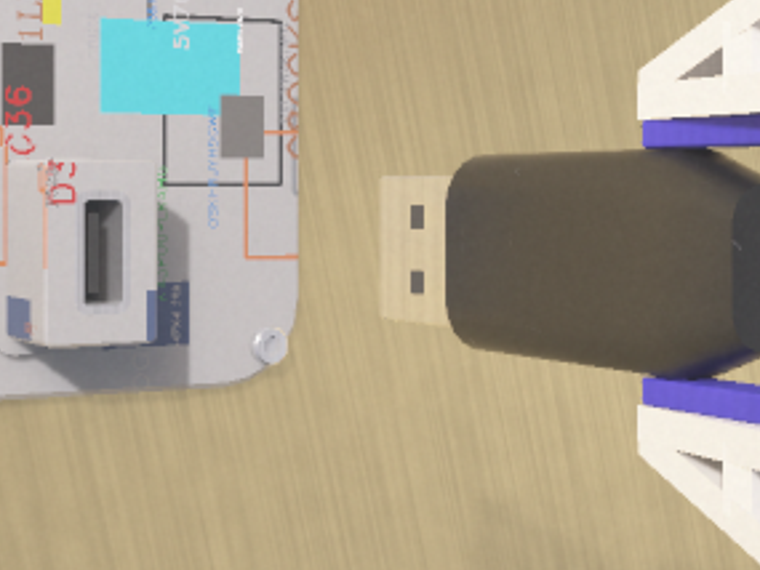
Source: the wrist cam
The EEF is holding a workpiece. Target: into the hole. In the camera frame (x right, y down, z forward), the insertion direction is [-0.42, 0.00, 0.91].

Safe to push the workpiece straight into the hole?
No. Move the workpiece 3 mm toward the bottom of the picture. Then slide it straight in.

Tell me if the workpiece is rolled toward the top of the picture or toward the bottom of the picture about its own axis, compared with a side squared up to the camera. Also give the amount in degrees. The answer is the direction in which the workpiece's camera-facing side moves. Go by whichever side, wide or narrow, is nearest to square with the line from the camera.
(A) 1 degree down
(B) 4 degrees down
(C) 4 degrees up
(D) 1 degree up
B
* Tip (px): (400, 247)
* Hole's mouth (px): (103, 252)
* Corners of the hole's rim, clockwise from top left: (83, 200), (122, 200), (122, 304), (83, 305)
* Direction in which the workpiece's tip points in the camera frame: [-0.42, 0.00, 0.91]
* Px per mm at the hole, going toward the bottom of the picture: 8.4
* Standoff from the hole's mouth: 62 mm
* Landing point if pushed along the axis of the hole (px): (103, 230)
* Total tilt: 0 degrees
